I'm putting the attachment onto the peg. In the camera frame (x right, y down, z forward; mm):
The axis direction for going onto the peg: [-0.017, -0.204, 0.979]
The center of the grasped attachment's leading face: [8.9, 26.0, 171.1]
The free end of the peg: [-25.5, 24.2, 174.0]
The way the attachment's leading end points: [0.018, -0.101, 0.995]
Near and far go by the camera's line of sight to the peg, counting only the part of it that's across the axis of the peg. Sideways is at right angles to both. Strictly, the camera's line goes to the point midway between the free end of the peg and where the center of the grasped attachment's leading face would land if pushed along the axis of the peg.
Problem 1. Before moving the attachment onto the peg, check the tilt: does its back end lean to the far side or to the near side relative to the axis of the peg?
Near side
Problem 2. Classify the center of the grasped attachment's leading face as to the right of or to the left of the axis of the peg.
Right
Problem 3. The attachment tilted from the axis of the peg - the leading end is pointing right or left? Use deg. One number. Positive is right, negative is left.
3
